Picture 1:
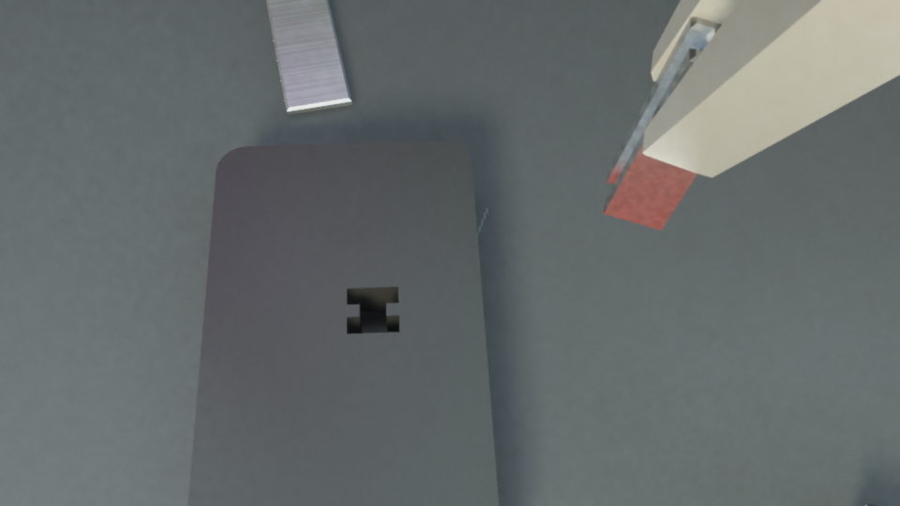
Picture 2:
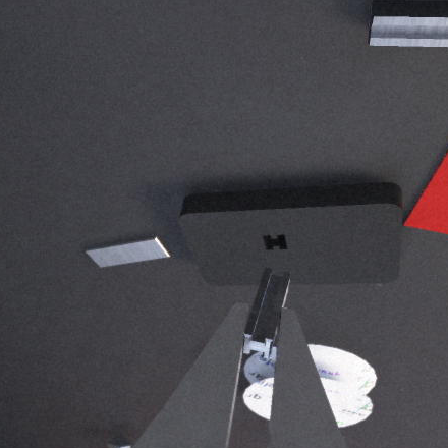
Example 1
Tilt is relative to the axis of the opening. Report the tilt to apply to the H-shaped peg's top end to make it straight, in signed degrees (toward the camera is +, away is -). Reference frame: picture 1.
+6°
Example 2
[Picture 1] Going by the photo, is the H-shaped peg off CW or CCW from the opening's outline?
It's off 13° CW.
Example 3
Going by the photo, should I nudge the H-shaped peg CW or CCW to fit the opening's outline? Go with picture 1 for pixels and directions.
Nudge it 13° CCW.
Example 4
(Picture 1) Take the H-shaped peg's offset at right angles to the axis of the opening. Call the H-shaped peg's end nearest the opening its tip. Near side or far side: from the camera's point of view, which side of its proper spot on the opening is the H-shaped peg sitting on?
Near side
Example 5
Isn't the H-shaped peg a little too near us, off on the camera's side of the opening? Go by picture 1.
Yes
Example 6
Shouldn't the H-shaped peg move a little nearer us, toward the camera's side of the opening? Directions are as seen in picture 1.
No
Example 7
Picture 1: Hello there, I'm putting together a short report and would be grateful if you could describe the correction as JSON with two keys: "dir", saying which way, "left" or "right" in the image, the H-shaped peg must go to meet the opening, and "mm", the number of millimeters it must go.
{"dir": "left", "mm": 43}
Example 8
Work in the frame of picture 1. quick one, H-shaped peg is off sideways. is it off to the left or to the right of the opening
to the right
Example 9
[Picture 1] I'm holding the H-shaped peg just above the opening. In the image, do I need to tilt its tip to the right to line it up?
Yes
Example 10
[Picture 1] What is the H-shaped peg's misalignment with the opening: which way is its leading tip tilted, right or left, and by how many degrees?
Left, 12 degrees
